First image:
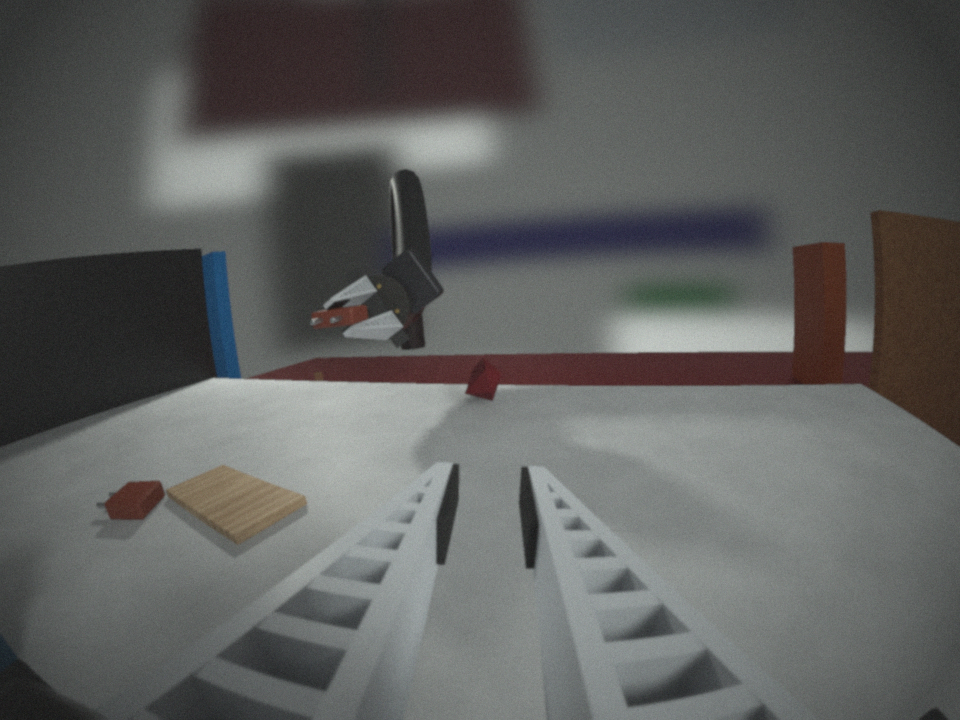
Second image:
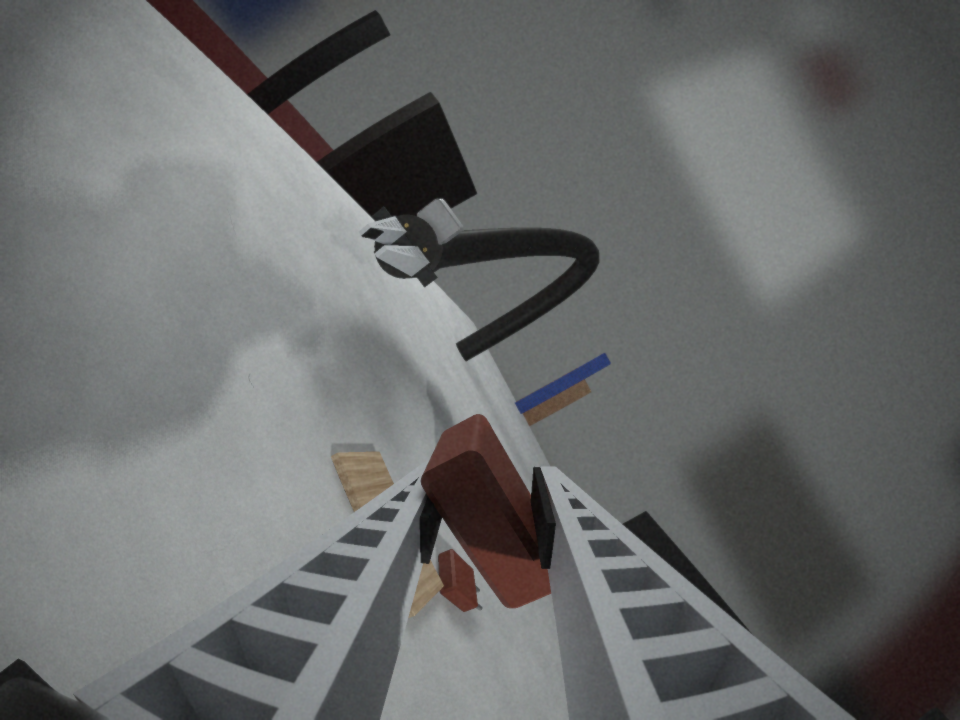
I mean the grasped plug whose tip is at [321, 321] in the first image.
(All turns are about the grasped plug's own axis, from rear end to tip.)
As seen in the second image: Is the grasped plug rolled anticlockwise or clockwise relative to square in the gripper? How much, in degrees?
31° anticlockwise
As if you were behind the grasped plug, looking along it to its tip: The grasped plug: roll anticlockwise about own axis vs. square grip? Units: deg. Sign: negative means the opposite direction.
31
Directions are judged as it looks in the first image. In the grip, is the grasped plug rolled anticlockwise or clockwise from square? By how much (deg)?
31° clockwise
